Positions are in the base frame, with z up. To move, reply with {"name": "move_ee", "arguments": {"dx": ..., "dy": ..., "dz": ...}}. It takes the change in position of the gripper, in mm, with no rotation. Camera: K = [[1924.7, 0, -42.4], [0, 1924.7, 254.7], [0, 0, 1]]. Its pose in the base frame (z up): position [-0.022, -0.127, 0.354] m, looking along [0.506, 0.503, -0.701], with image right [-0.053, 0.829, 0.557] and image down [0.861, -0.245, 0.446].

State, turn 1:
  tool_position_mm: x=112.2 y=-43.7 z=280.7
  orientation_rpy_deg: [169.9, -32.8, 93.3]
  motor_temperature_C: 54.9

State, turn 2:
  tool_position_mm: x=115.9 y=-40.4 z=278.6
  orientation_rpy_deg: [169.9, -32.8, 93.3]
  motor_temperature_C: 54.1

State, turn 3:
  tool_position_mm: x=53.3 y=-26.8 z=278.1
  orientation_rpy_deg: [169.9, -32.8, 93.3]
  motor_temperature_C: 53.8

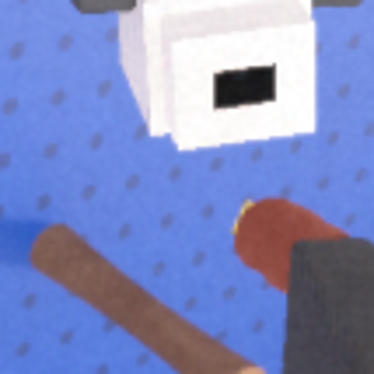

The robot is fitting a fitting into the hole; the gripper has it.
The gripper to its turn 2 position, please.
{"name": "move_ee", "arguments": {"dx": 62.6, "dy": -13.6, "dz": 0.5}}
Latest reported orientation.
[169.9, -32.8, 93.3]
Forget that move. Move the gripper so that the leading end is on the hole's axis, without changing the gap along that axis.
{"name": "move_ee", "arguments": {"dx": -6.2, "dy": 1.3, "dz": 0.7}}
